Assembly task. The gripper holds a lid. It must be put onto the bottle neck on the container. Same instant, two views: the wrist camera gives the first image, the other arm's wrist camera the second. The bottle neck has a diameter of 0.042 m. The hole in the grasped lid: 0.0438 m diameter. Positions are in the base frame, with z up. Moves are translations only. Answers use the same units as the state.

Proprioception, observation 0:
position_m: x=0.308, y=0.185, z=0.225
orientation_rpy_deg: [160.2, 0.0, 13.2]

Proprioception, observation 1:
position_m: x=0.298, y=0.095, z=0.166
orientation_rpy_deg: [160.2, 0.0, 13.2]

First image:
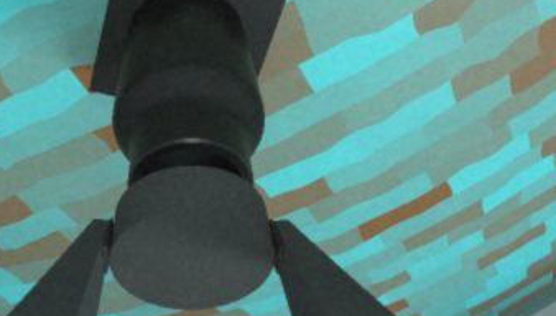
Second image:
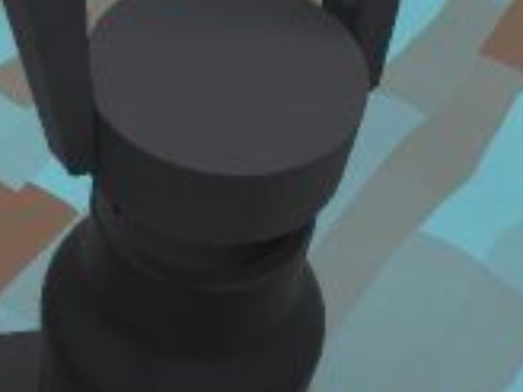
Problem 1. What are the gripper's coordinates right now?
x=0.298, y=0.095, z=0.166
